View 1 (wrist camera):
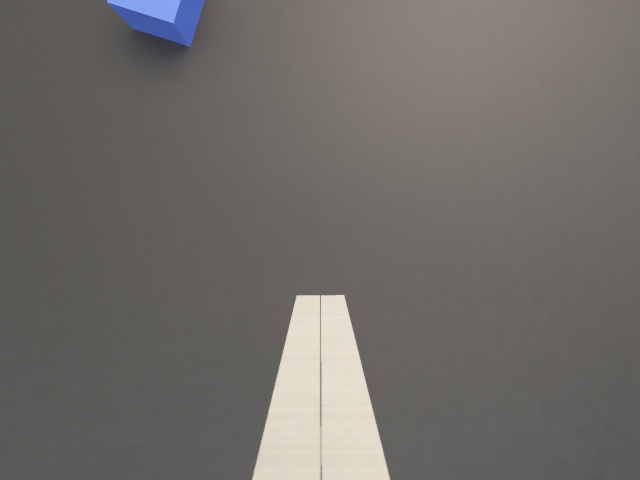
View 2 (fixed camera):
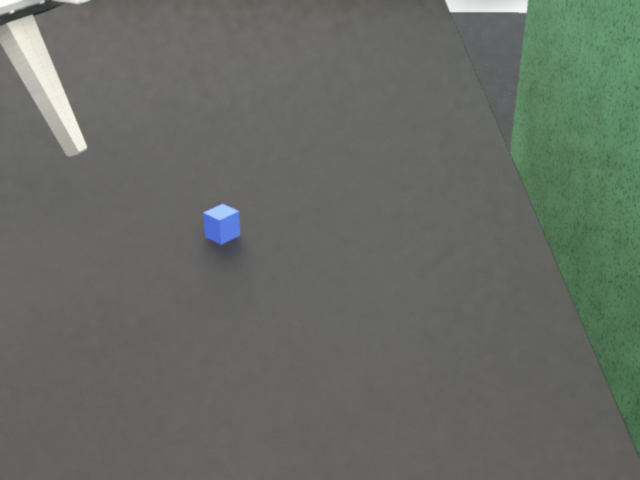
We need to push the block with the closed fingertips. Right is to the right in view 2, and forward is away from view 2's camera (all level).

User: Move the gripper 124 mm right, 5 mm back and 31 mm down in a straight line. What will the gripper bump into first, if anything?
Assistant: Nothing
